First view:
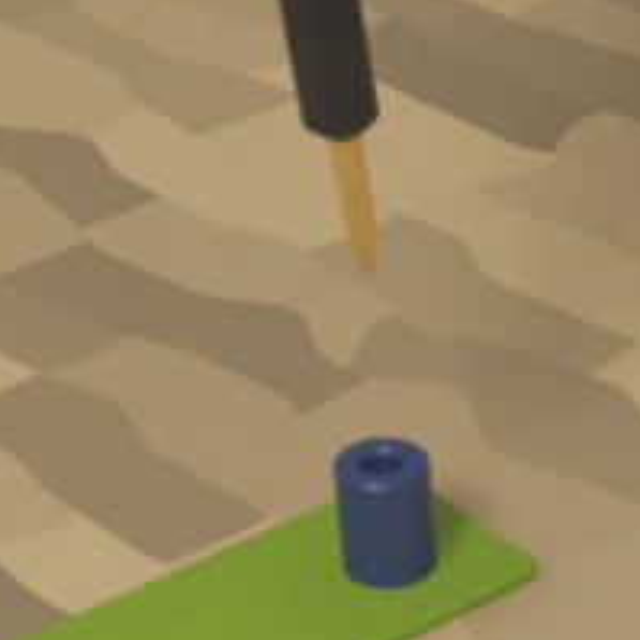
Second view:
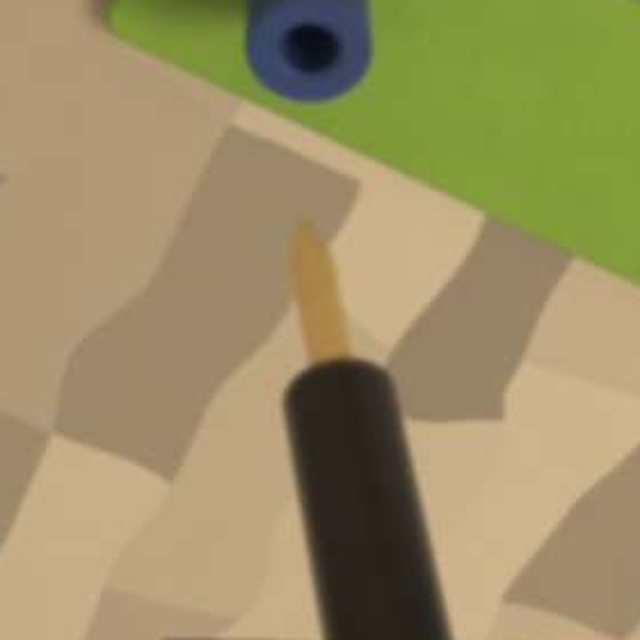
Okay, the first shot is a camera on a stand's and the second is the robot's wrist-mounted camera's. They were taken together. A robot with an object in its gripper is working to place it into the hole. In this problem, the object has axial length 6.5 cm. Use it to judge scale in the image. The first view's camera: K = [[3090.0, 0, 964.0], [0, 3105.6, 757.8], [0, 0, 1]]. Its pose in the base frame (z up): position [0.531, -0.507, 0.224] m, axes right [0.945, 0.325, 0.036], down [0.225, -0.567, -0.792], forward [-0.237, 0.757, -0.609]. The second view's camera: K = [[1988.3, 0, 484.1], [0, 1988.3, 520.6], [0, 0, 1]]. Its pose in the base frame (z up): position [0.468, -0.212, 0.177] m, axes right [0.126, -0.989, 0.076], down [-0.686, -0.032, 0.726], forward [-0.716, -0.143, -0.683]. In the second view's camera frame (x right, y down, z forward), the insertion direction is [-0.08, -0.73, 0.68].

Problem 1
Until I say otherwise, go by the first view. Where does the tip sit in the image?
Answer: [370, 277]
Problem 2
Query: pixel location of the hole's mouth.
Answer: [381, 461]
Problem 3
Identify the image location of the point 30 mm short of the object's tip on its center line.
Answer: [329, 53]
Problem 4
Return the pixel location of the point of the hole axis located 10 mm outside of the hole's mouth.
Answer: [374, 390]
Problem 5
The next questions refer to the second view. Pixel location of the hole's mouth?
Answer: [309, 52]
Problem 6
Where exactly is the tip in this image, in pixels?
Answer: [302, 217]
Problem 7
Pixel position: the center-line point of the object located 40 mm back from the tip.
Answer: [374, 575]
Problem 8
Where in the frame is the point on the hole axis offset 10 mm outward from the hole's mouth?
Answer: [311, 115]
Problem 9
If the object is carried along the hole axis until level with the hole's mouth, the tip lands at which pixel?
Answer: [298, 49]
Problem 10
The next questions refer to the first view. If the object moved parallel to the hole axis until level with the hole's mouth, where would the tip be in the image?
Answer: [386, 457]
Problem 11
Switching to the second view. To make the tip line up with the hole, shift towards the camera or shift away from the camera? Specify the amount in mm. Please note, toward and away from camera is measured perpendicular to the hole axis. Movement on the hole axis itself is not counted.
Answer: Away, 0.3 mm
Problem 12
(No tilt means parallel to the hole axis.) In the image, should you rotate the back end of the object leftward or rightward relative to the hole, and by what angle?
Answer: Leftward, 7°
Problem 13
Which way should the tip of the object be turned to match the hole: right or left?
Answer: Right
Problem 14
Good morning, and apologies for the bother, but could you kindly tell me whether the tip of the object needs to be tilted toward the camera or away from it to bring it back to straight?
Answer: Away
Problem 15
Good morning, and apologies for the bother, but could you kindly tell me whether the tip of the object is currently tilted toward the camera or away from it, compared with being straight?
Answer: Toward
